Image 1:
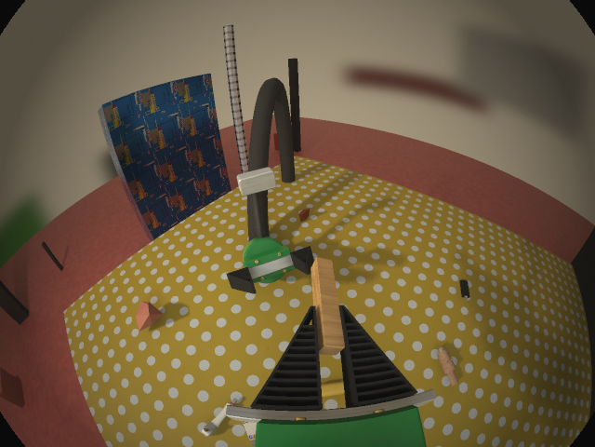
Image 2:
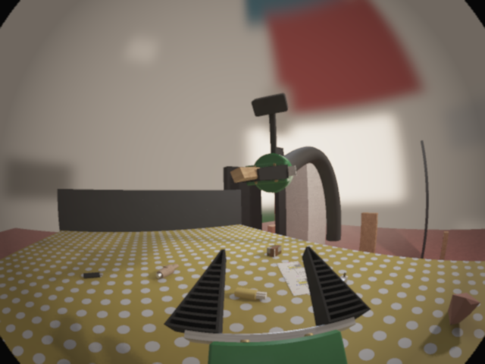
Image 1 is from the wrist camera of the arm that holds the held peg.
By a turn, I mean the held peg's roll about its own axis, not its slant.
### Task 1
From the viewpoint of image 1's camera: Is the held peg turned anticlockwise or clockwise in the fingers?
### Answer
clockwise
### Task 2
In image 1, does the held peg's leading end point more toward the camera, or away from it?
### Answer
away
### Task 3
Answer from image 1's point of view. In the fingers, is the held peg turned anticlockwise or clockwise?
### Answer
clockwise
